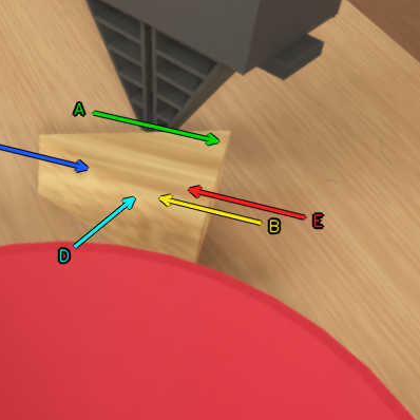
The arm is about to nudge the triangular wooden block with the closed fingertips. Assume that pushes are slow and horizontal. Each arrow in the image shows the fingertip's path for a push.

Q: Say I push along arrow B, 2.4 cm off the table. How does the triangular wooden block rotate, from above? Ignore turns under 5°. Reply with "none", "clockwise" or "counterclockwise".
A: clockwise
